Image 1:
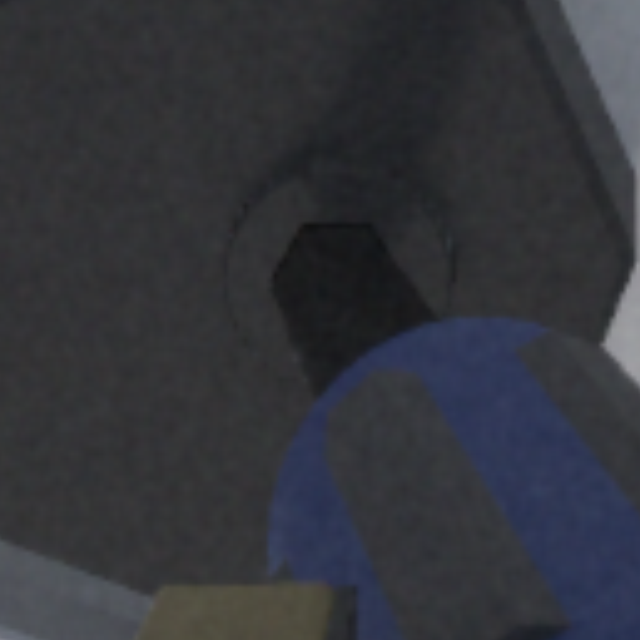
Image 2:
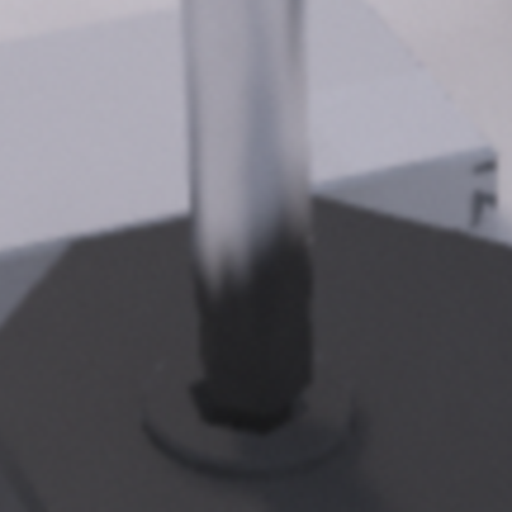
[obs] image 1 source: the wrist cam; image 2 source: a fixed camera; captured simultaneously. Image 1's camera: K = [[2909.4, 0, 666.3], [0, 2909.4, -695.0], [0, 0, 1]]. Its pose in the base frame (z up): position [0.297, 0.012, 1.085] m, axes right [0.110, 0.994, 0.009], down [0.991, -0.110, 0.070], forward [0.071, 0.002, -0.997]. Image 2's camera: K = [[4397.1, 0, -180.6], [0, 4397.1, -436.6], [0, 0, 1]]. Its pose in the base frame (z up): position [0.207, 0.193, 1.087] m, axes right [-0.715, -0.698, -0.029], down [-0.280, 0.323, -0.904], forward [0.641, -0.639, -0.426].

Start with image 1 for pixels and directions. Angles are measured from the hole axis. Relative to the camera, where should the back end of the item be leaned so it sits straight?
Away from the camera

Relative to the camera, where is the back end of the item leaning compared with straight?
Toward the camera

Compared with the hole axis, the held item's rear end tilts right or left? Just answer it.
right

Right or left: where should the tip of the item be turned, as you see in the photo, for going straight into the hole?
right

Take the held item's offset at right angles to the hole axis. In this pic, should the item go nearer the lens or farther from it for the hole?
Farther
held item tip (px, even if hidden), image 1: (333, 283)
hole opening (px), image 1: (337, 280)
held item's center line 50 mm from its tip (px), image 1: (454, 495)
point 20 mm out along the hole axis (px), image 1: (303, 411)
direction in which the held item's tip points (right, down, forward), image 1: [-0.23, 0.11, 0.97]
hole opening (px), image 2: (248, 398)
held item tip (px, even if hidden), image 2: (256, 375)
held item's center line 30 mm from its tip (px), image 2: (246, 104)
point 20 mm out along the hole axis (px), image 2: (251, 170)
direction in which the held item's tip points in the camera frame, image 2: [0.09, 0.75, 0.66]
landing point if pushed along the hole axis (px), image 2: (256, 403)
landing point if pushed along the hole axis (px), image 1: (337, 268)
